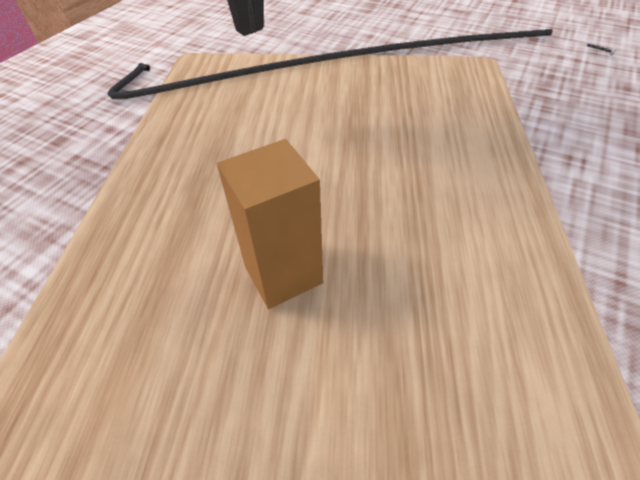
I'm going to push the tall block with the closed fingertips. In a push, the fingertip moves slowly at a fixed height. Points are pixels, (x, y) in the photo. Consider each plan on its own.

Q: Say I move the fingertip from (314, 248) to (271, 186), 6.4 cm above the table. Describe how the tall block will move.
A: It starts to tip over.

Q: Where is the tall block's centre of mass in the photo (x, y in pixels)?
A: (276, 230)

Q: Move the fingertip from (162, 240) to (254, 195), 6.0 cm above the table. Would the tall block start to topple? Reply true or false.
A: true
